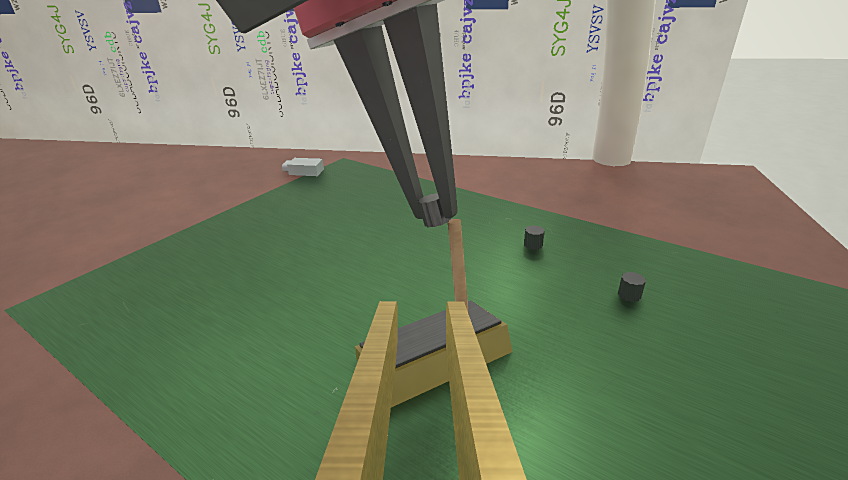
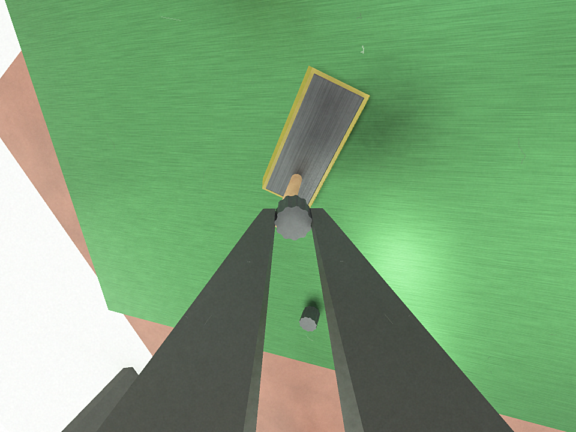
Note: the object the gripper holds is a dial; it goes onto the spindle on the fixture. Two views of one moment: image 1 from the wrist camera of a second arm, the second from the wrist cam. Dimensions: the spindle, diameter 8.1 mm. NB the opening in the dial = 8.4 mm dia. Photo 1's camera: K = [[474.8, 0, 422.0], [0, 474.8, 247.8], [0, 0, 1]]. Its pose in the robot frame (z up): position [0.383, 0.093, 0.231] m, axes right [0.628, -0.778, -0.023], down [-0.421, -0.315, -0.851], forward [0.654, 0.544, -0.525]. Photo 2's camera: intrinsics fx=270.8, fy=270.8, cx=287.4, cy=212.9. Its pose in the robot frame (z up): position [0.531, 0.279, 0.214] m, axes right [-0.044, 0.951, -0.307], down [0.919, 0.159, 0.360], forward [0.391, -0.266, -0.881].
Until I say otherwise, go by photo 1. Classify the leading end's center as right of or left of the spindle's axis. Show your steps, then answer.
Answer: Leading end at [437, 221], spindle at [454, 221]
Gap along the axis ≈ 1.5 mm
Pushed straight on, it lands at [438, 224]
Its miss has a component of 16.2 px left
Scale that way ≈ 1.67 px/mm
Offset = 16.2 / 1.67 = 9.7 mm
Final answer: Left
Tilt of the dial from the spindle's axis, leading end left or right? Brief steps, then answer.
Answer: Leading end at [437, 221]
10 mm back along its center line: [433, 206]
If it were straight, that would be at [436, 205]
The difference has a component of 2.7 px left
At about 1.7 px/mm, that's 2.7 / 1.7 = 1.6 mm
Its rear end leans asin(1.6 / 10) = 9° that way, so its leading end points right
Final answer: Right
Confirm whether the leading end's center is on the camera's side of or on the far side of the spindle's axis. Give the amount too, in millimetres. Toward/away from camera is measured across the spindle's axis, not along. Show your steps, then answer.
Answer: Photo 1: leading end at [437, 221], spindle at [454, 221]
Photo 2: leading end at [292, 210], spindle at [281, 222]
Let g be the gap along the axis, d the offset away from photo 1's camera, and s the offset to the right in photo 1
s ≈ -9.7 mm
In photo 1 it looks 0.5 mm out along the axis: 0.94 g + 0.33 d + 0.01 s = 0.5
In photo 2 it looks 3.5 mm across the axis (right is positive): 0.82 d - 0.58 s = 3.5
Solving: g = 1.5 mm, d = -2.6 mm
Final answer: Camera's side, 2.6 mm
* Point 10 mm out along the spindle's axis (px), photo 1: [452, 205]
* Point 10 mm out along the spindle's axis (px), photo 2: [277, 232]
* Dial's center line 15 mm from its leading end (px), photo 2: [293, 223]
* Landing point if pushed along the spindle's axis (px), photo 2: [293, 209]
